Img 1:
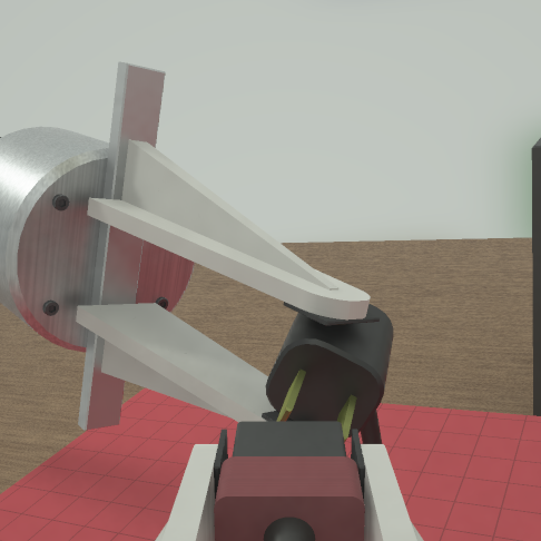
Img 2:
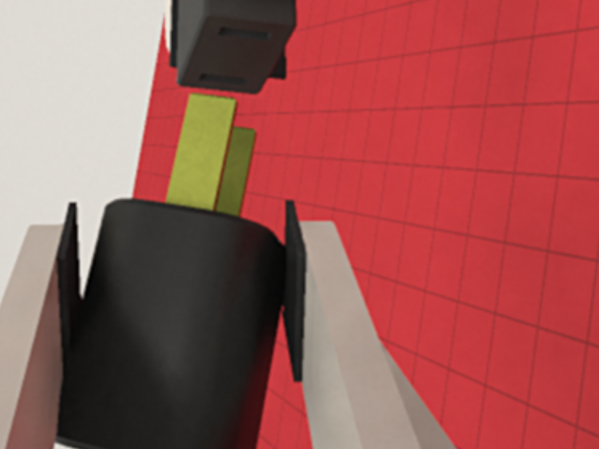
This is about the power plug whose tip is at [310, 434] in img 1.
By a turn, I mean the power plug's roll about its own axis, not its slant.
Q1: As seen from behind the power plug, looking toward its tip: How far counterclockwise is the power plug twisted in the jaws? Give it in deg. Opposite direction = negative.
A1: 15.6
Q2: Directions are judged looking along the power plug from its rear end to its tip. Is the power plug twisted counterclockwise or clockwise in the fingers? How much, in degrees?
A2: 15.6° counterclockwise
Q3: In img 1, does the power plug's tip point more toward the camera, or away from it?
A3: Toward
